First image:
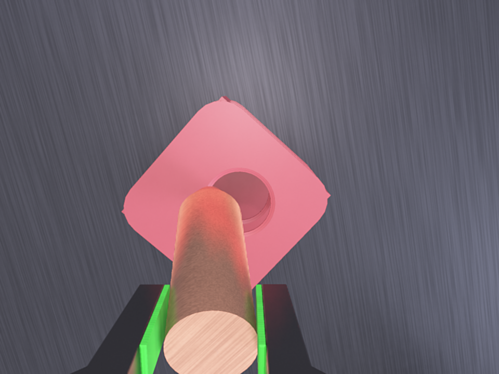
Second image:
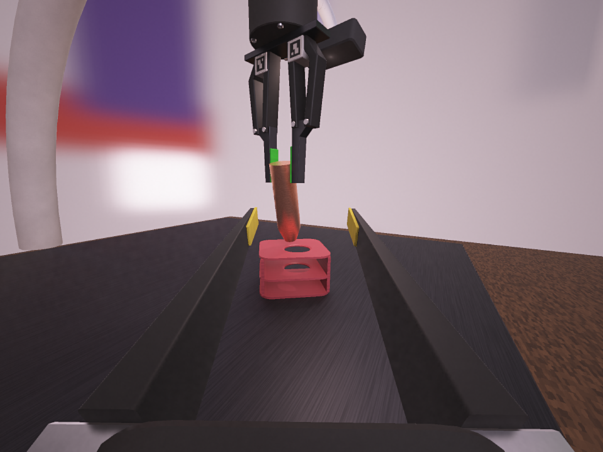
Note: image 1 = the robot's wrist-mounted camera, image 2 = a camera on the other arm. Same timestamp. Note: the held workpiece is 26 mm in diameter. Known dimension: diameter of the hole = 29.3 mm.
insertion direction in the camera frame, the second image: [-0.01, 0.99, 0.17]
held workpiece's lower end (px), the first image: (209, 199)
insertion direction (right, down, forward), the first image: [0.00, -0.21, 0.98]
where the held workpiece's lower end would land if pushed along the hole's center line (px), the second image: (290, 245)
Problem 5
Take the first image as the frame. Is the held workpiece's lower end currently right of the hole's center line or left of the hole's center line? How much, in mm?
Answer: left, 12.9 mm
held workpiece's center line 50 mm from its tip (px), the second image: (286, 198)
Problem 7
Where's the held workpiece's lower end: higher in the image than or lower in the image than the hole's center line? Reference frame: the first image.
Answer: higher
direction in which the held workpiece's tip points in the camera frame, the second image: [0.08, 0.91, 0.40]
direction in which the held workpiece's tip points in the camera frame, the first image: [-0.08, -0.44, 0.89]
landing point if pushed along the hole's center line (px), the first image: (210, 196)
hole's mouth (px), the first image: (239, 203)
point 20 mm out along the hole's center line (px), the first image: (238, 214)
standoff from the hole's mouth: 7.4 mm
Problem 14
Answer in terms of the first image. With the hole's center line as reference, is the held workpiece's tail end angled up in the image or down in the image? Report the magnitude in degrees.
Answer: down, 14 degrees
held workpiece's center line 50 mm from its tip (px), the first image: (210, 266)
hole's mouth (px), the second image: (297, 248)
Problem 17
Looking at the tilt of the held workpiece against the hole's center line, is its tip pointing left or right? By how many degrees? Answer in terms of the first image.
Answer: left, 4 degrees
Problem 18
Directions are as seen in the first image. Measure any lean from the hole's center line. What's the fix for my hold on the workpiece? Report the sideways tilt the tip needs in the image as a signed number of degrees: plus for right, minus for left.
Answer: 4°
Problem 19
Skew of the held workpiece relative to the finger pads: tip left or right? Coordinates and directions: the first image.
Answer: left
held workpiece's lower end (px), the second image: (290, 239)
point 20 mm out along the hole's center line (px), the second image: (297, 230)
